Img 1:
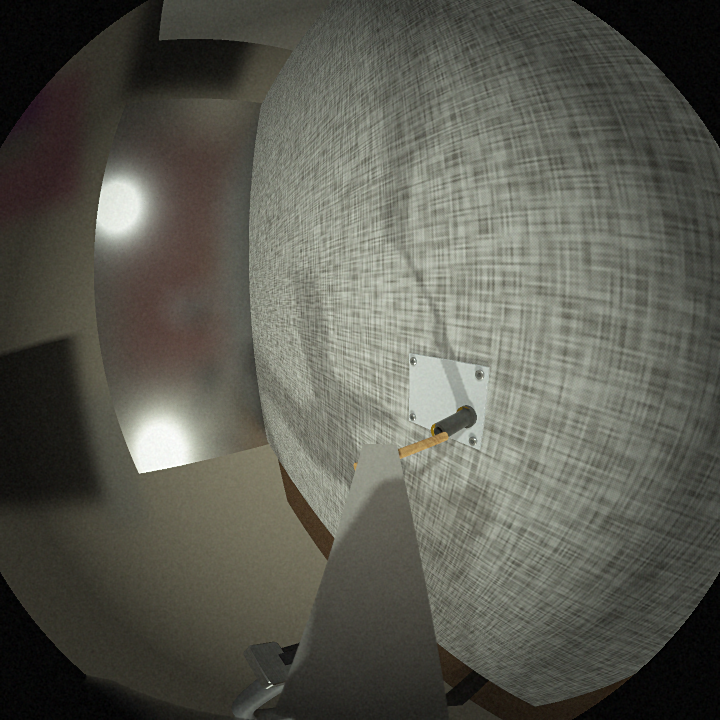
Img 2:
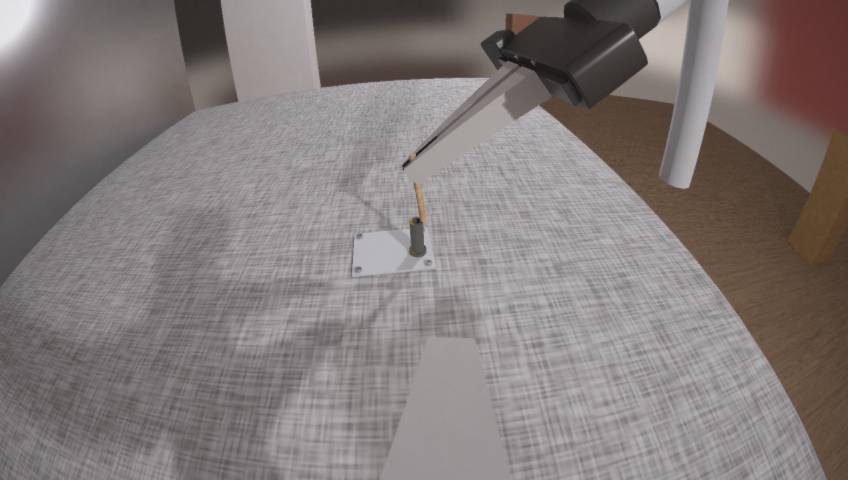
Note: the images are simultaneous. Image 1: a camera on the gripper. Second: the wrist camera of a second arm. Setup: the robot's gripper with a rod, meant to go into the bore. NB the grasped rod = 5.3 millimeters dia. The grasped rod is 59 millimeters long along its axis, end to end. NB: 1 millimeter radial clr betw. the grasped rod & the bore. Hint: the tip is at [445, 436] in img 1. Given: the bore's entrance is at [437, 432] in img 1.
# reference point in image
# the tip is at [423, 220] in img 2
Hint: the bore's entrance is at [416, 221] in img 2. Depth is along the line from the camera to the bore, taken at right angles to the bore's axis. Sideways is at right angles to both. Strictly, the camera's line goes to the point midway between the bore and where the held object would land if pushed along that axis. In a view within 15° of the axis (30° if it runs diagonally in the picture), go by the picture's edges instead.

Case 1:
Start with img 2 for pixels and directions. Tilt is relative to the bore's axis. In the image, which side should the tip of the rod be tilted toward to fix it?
Left
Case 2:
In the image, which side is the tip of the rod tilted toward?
Right
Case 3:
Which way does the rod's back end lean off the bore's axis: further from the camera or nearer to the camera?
further
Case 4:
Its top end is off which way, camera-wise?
Away from the camera.
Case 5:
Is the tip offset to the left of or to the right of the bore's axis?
right
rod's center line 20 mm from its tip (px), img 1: [419, 446]
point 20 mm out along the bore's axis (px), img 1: [415, 444]
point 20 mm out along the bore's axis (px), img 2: [415, 200]
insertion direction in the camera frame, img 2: [0.03, 0.80, 0.61]
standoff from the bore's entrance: 0 mm
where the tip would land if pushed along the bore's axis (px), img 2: [423, 220]
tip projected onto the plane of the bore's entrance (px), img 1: [445, 435]
